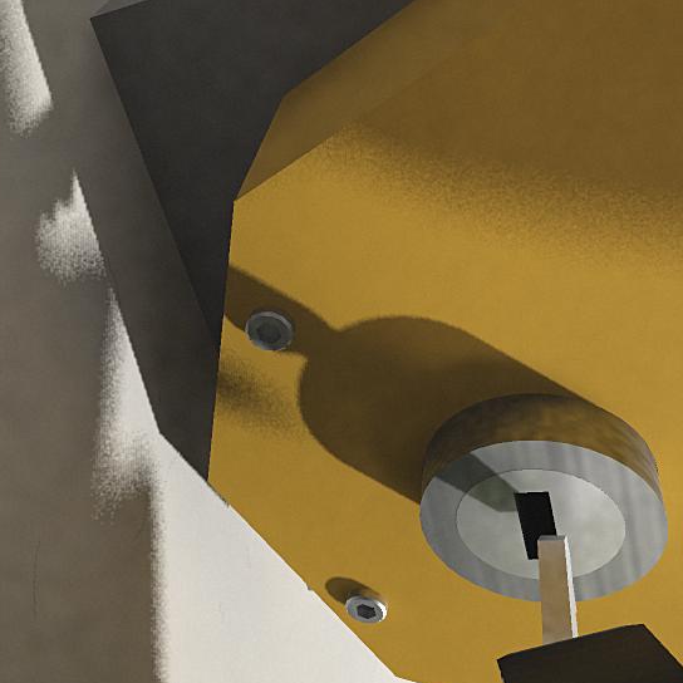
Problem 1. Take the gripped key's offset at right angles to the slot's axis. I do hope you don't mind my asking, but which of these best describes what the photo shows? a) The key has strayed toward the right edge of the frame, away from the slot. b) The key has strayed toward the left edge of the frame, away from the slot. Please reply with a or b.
a
